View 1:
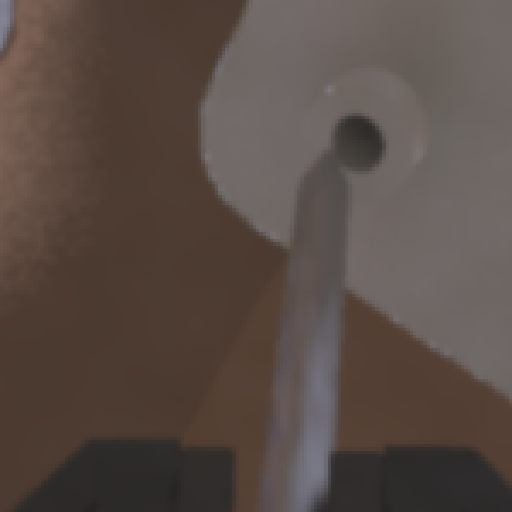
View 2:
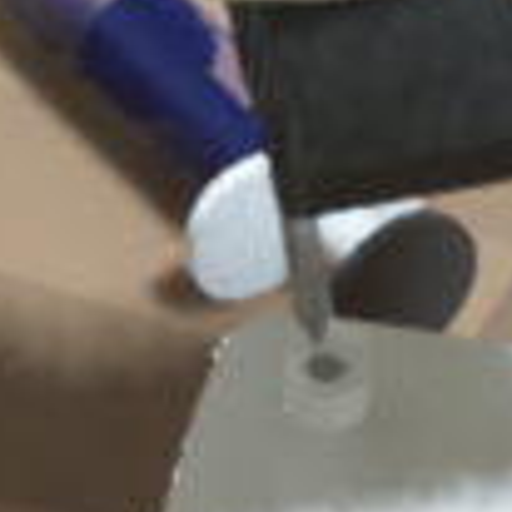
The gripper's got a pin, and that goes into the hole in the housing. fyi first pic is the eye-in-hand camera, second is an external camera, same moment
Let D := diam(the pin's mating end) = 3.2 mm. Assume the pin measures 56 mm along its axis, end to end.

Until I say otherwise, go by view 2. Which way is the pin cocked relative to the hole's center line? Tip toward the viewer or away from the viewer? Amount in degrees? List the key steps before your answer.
If it were straight, the pin would be seen about 50° from end-on
It's seen about 34° from end-on
Its tail end leans 50 - 34 = 16° toward the viewer, so its tip points away from the viewer
Final answer: Away, 16°
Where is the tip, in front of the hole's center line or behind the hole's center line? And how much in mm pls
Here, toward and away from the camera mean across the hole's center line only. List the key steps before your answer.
View 2: tip at (318, 344), hole at (326, 367)
View 1: tip at (327, 152), hole at (357, 143)
Let g be the gap along the axis, d the offset away from view 2's camera, and s the offset to the right in view 2
s ≈ -0.7 mm
In view 2 it looks 2.0 mm out along the axis: 0.76 g + 0.65 d = 2.0
In view 1 it looks -1.1 mm across the axis (right is positive): -0.91 d - 0.42 s = -1.1
Solving: g = 1.3 mm, d = 1.5 mm
Final answer: Behind, 1.5 mm
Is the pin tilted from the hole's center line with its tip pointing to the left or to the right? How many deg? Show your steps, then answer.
Tip at (318, 344)
10 mm back along its center line: (307, 278)
If it were straight, that would be at (319, 253)
The difference has a component of 11.0 px to the left
At about 11.98 px/mm, that's 11.0 / 11.98 = 0.9 mm
Its tail end leans asin(0.9 / 10) = 5° that way, so its tip points to the right
Final answer: Right, 5°
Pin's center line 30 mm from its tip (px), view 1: (294, 502)
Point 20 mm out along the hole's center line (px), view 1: (250, 268)
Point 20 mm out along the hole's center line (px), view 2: (328, 183)
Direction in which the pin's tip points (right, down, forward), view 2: [0.11, 0.57, 0.81]
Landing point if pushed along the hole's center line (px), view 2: (318, 356)
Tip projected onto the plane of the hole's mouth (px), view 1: (333, 145)
